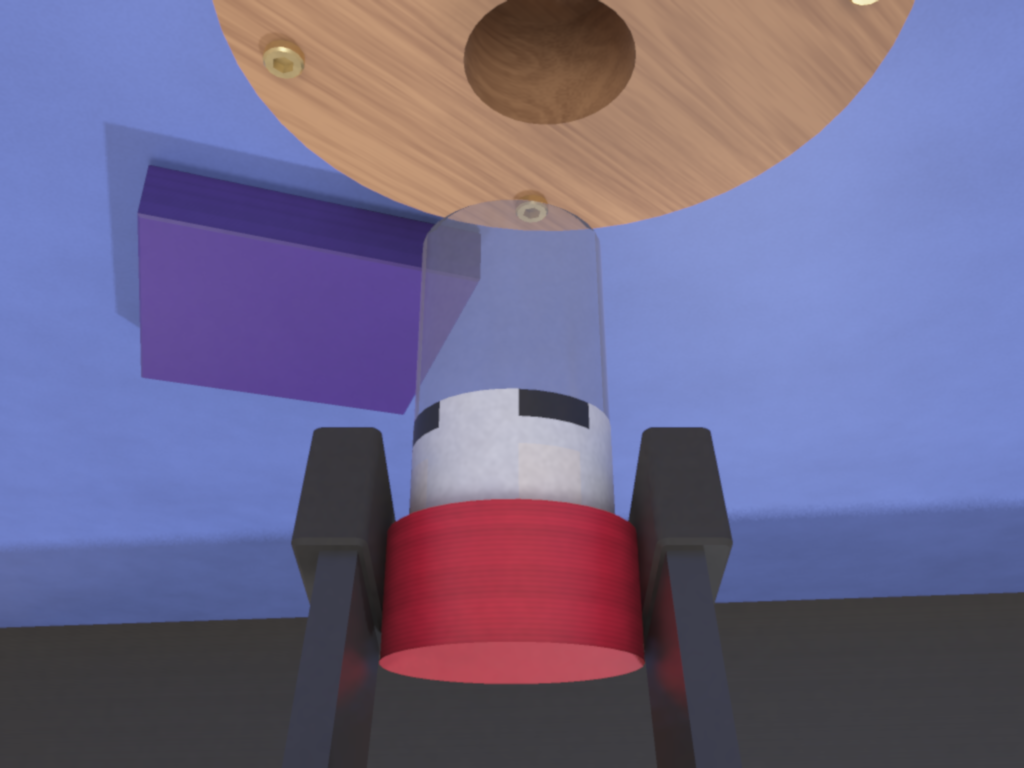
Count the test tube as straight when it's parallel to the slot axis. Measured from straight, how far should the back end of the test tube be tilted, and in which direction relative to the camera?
1.8°, toward the camera
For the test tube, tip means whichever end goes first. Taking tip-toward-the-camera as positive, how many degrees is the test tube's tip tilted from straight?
1.8 degrees
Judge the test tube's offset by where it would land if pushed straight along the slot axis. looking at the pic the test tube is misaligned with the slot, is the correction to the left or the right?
to the right
